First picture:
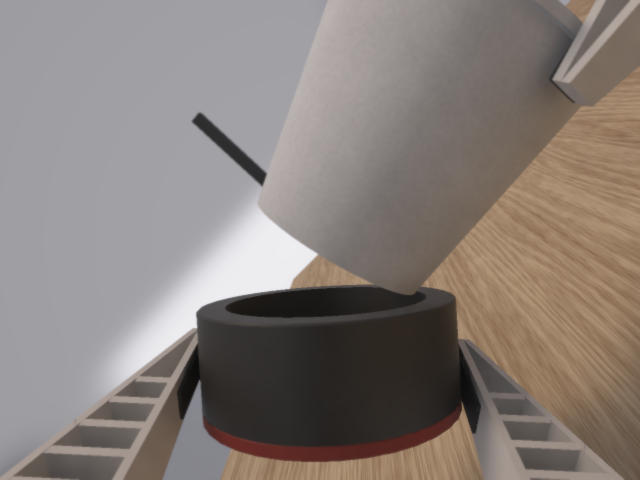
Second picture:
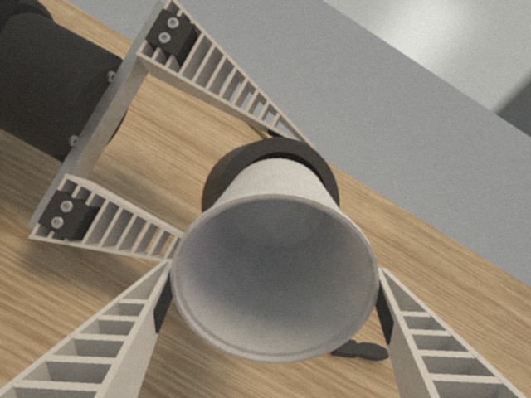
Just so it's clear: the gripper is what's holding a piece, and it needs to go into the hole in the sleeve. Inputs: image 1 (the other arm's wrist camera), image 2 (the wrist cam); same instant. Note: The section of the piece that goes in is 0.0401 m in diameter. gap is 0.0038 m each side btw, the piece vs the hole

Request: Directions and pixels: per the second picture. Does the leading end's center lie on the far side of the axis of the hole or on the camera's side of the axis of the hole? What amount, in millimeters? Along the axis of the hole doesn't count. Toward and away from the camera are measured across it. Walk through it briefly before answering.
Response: The second picture: leading end at (276, 205), hole at (282, 205)
The first picture: leading end at (337, 244), hole at (325, 299)
Let g be the gap along the axis, d the offset away from the second picture's camera, and s the offset downward in the second picture
s ≈ 0.1 mm
In the second picture it looks -2.1 mm out along the axis: 0.43 g + 0.9 d = -2.1
In the first picture it looks 12.1 mm out along the axis: 0.99 g + 0.13 d + 0.05 s = 12.1
Solving: g = 13.4 mm, d = -8.7 mm
Answer: Camera's side, 8.7 mm

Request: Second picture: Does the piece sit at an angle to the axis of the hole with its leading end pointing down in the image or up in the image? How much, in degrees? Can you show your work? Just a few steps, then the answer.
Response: Leading end at (276, 205)
50 mm back along its center line: (273, 281)
If it were straight, that would be at (348, 211)
The difference has a component of 76.5 px down in the image
At about 3.45 px/mm, that's 76.5 / 3.45 = 22.2 mm
Its rear end leans asin(22.2 / 50) = 26° that way, so its leading end points up in the image
Answer: Up, 26°

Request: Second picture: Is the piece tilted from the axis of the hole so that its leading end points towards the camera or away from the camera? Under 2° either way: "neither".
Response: Away
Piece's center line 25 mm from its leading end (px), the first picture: (395, 145)
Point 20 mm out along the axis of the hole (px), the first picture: (320, 216)
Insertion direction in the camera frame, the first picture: [0.06, 1.00, 0.01]
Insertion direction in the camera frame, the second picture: [-0.39, -0.02, 0.92]
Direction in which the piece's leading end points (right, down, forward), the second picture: [0.04, -0.43, 0.90]
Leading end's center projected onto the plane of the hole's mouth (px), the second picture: (264, 204)
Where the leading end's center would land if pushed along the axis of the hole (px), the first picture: (340, 303)

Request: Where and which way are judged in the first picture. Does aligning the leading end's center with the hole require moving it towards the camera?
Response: No

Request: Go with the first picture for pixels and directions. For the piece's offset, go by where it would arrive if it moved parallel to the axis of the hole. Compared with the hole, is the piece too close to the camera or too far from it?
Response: Too close
